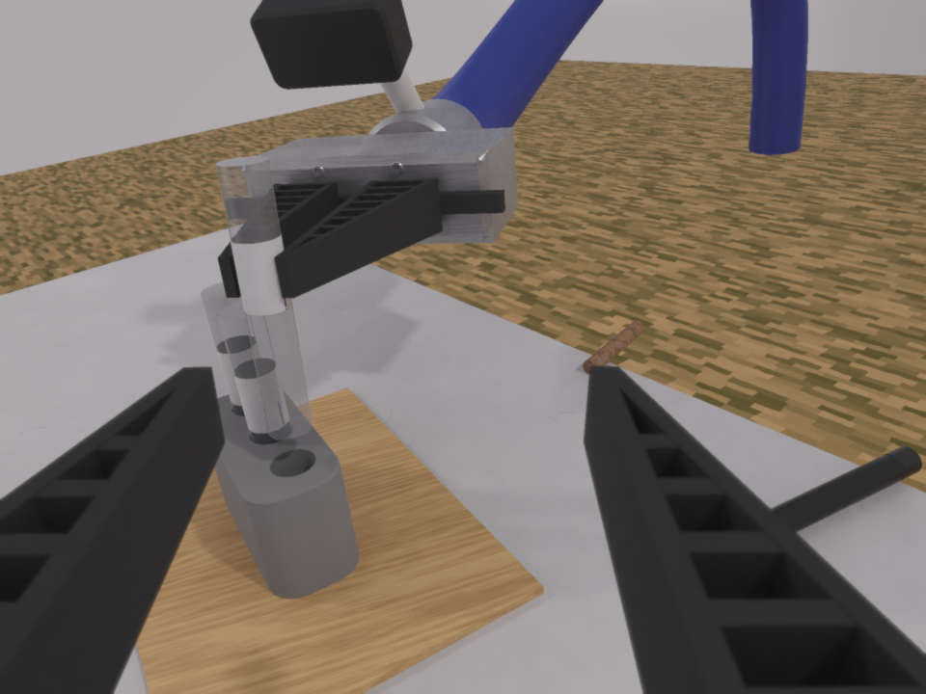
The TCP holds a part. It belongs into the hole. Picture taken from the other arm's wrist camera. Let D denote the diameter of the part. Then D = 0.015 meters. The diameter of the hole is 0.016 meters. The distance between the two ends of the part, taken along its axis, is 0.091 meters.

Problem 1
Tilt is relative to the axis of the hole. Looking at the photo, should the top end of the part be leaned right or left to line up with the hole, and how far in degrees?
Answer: Left, 3°
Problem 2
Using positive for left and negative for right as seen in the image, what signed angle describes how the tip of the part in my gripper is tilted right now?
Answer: 3°
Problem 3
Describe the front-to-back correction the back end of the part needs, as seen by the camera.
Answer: Leaning toward the camera
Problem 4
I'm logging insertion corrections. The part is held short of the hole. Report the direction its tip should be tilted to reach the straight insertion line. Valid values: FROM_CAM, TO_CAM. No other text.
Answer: FROM_CAM
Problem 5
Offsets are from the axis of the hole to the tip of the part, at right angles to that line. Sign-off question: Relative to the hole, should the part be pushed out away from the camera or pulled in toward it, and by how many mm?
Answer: In toward the camera, 1.4 mm
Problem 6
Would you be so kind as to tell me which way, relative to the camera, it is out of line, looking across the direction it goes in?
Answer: Away from the camera
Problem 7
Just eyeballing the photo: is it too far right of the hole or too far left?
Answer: It's too far right.
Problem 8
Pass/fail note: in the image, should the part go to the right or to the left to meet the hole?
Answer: To the left
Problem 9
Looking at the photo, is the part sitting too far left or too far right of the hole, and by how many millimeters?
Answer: Too far right, 1.9 mm
